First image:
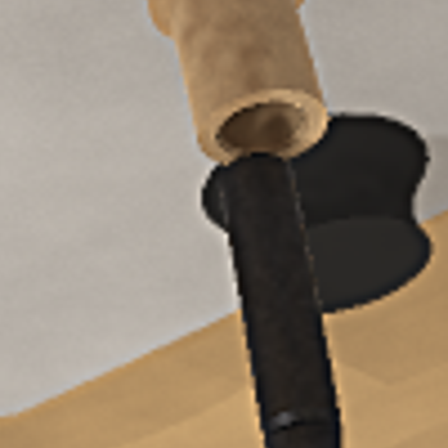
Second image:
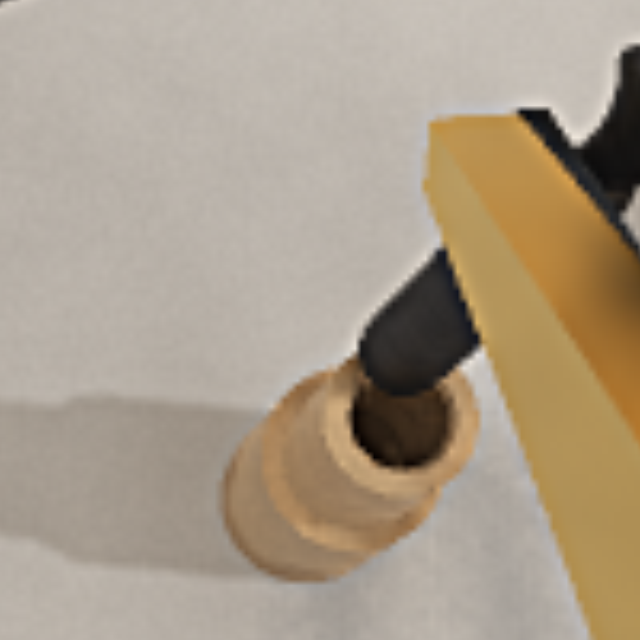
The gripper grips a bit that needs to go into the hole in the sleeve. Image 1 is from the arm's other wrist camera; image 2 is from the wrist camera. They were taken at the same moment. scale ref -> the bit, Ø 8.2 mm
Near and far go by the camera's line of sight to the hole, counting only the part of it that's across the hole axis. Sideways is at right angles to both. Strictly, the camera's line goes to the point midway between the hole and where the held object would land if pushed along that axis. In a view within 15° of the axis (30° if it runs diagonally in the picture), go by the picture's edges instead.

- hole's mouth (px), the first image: (263, 129)
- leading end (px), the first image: (253, 169)
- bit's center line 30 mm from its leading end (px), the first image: (301, 426)
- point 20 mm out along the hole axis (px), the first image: (303, 297)
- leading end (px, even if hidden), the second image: (401, 354)
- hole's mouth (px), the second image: (401, 417)
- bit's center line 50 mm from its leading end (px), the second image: (597, 165)
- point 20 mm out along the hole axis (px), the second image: (463, 364)
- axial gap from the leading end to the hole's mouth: 1.4 mm
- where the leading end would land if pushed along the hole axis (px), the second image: (397, 358)
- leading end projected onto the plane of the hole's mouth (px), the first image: (250, 158)
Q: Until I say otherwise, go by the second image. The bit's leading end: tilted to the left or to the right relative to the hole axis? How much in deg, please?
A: left, 1 degree
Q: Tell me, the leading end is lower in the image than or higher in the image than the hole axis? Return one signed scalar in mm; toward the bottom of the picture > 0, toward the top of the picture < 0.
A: -5.4
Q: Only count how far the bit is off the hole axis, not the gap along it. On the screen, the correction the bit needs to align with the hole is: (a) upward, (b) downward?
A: (b) downward
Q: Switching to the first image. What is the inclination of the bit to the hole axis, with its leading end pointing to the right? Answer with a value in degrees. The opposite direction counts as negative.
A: +2
